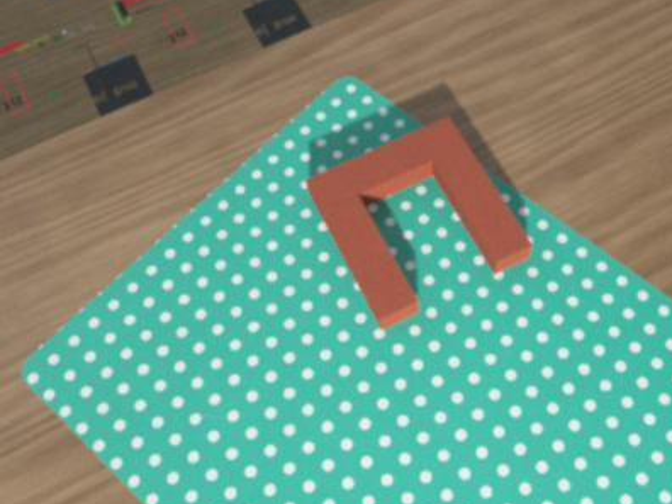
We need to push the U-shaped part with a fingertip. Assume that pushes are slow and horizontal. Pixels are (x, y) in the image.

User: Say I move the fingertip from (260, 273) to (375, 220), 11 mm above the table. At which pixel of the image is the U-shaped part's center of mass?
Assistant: (410, 208)

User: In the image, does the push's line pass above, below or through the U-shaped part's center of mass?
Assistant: Through it

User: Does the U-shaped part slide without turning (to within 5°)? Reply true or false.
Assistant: true
